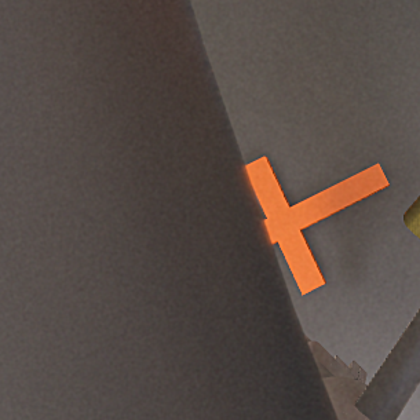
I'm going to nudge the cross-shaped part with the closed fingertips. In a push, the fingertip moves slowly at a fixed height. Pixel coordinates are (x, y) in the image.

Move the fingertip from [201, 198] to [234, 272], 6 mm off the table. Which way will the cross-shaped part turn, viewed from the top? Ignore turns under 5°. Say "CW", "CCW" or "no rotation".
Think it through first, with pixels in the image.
In the image, it goes mostly down.
The center of mass is at [284, 224].
The push's line passes left of the center of mass.
Pushing down, left of the center of mass, turns it counterclockwise.
Answer: CCW
